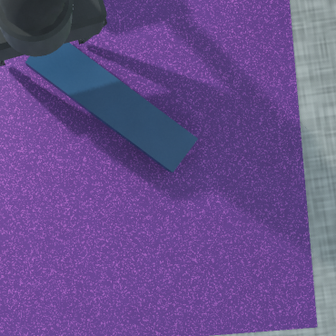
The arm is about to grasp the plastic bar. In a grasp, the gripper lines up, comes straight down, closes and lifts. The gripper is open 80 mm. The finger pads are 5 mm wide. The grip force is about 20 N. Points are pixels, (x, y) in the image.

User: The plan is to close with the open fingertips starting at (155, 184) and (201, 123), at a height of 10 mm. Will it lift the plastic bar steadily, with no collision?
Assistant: Yes
